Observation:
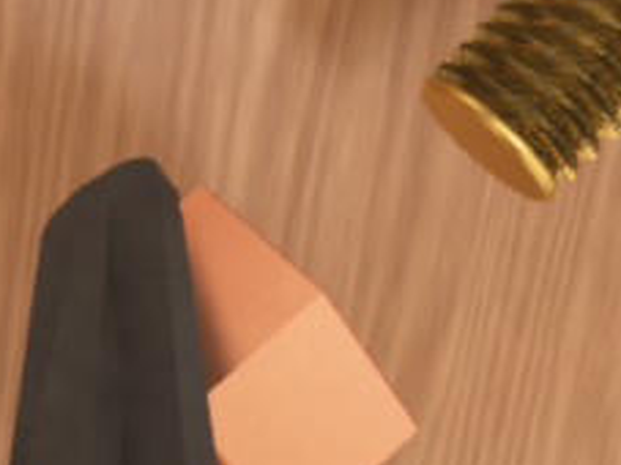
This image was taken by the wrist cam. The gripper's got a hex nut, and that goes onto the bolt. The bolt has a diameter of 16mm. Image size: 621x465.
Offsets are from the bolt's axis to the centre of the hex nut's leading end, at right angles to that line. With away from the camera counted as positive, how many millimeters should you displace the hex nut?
5.0 mm
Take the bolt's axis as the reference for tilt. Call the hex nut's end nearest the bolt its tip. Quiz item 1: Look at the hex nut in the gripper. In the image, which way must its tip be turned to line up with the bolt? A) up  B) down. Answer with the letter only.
A
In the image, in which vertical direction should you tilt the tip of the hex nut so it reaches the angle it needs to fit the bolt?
Up
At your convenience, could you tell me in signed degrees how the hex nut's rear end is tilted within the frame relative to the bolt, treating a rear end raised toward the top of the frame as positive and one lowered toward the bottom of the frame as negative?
+2.9°
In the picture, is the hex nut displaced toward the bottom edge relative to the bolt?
No
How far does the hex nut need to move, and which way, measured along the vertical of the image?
1.0 mm toward the bottom
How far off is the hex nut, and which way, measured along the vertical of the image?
1.0 mm toward the top
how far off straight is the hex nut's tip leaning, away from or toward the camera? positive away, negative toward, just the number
+11.3°
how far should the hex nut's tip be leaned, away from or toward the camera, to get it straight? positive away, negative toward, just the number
-11.3°
